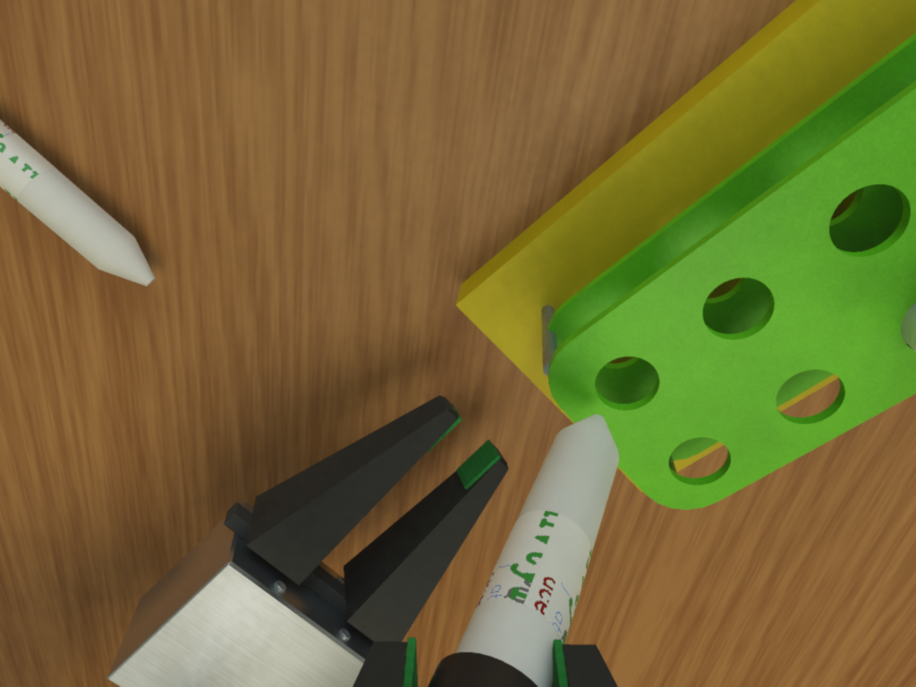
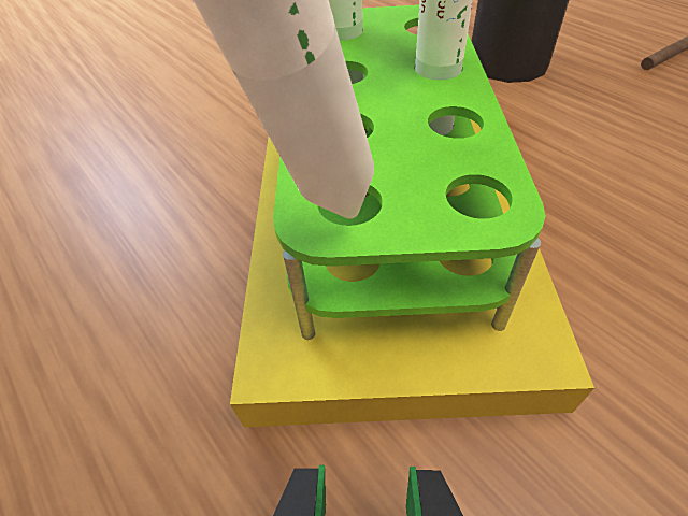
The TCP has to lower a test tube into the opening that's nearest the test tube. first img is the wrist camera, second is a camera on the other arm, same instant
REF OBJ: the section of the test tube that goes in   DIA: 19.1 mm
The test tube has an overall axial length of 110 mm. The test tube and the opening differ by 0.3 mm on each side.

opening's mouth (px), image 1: [626, 384]
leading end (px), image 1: [597, 420]
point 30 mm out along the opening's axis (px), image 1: [641, 441]
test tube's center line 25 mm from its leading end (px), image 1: [579, 469]
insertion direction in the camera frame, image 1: [0.10, -0.46, 0.88]
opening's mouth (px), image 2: [349, 202]
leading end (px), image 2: [350, 211]
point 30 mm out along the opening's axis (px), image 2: [345, 114]
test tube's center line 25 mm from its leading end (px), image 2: [326, 151]
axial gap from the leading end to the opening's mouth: 8 mm
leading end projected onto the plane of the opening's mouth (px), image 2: [351, 232]
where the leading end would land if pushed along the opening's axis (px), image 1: [595, 406]
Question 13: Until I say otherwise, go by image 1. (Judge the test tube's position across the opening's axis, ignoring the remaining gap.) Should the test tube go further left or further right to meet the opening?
right
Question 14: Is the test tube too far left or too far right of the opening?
left
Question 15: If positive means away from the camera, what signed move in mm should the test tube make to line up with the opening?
-6 mm
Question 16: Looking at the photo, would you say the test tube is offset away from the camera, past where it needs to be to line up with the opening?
Yes
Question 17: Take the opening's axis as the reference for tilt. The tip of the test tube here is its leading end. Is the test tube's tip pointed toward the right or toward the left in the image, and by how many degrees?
Toward the right, 16°
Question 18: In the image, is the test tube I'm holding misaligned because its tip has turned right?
Yes
